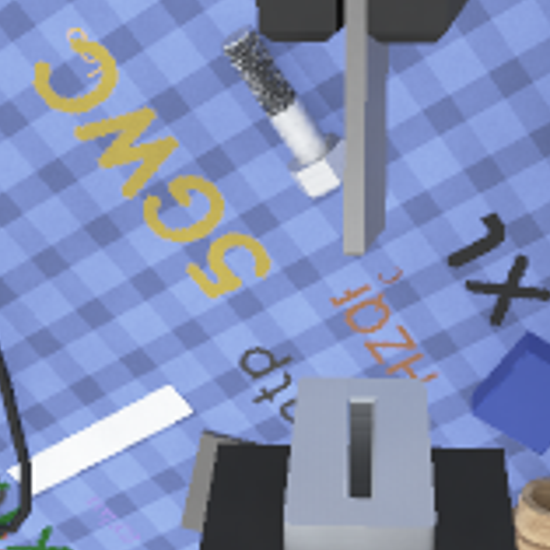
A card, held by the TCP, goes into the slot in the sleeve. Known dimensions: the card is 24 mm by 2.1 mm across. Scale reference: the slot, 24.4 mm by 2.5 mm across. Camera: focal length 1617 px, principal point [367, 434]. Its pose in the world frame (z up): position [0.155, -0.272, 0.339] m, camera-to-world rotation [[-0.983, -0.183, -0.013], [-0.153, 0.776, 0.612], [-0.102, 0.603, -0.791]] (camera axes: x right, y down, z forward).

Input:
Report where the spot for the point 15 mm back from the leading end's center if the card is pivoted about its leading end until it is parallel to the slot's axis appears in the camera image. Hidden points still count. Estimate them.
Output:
[368, 107]
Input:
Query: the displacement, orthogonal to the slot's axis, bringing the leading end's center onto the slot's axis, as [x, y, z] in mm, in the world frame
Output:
[-0.7, -2.8, 12.3]
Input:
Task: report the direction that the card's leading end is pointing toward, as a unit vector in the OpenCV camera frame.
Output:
[-0.01, 0.97, 0.24]
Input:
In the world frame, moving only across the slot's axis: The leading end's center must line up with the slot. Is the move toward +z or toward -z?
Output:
+z
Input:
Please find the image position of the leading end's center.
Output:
[365, 241]
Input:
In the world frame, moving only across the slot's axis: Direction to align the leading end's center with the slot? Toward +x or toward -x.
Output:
-x
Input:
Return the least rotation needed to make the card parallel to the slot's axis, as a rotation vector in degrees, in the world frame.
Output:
[-11, -1, -1]
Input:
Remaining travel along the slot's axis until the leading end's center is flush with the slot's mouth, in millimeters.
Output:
19.1 mm
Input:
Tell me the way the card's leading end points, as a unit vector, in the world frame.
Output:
[-0.17, 0.90, 0.39]
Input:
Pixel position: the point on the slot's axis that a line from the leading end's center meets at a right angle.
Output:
[364, 279]
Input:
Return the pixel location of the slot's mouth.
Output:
[360, 444]
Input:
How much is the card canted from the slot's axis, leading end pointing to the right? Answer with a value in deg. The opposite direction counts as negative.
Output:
0
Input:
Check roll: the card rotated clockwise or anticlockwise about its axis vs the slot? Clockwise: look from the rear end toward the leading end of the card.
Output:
Clockwise
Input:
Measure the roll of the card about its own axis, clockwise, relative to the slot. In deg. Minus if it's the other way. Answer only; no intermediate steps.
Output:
6
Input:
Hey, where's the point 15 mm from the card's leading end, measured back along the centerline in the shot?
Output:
[367, 103]
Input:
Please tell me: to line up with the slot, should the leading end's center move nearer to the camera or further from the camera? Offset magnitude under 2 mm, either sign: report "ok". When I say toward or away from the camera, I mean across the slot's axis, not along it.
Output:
Nearer
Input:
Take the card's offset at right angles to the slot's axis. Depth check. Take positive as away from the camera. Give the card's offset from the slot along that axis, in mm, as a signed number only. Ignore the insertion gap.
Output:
+12.6
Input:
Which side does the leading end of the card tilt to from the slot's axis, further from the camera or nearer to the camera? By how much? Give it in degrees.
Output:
11° nearer
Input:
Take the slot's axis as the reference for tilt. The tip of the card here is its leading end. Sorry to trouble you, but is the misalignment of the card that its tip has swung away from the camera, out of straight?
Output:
No
